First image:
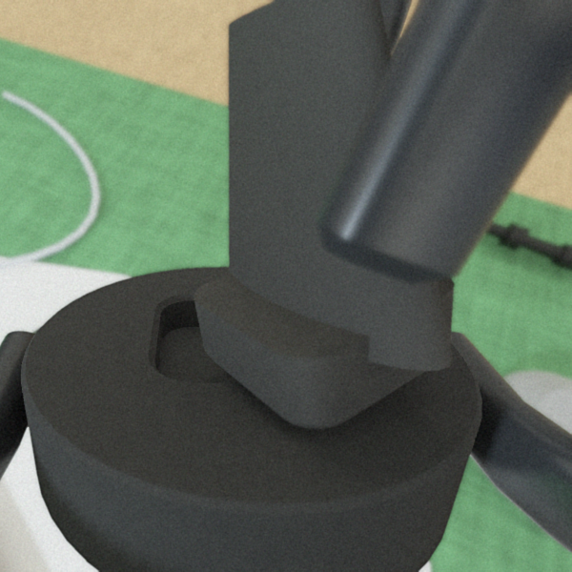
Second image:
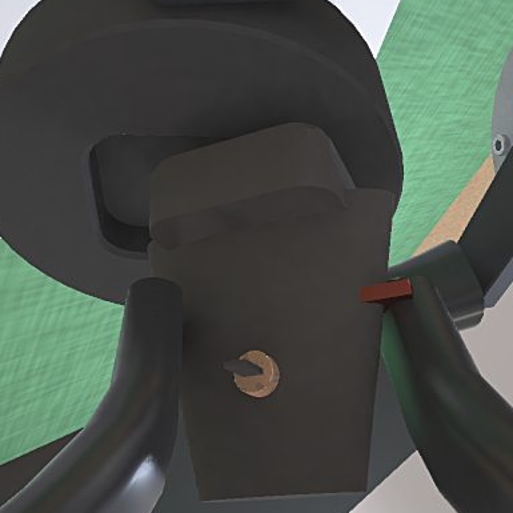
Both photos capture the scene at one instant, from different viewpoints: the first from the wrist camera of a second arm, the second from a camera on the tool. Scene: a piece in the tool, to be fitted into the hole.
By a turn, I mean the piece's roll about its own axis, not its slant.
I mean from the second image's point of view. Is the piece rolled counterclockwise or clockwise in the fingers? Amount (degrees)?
counterclockwise, 26°

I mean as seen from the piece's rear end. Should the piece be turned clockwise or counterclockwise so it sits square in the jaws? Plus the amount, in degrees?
clockwise, 26°
